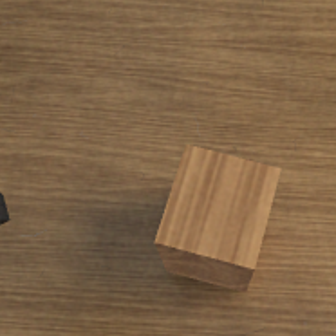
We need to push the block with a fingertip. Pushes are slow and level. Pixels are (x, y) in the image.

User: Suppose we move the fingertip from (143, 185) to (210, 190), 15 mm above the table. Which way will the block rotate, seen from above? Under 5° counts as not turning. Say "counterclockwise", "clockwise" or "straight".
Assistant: clockwise
